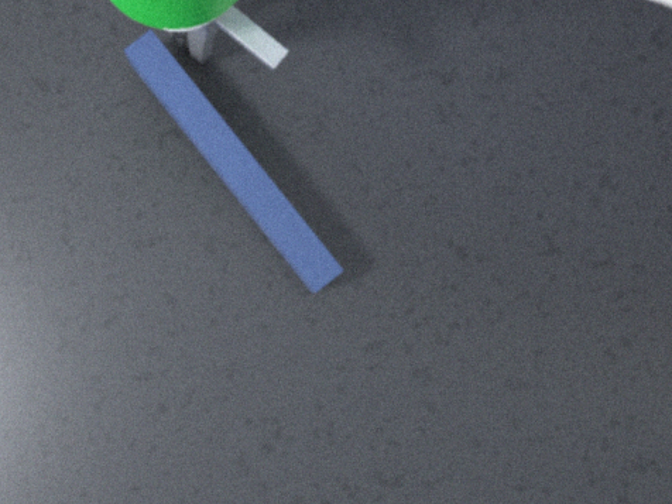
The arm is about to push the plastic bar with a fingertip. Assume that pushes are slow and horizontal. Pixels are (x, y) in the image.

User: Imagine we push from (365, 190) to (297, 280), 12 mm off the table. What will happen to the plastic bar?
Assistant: It slides, and turns clockwise by about 15° (seen from above).
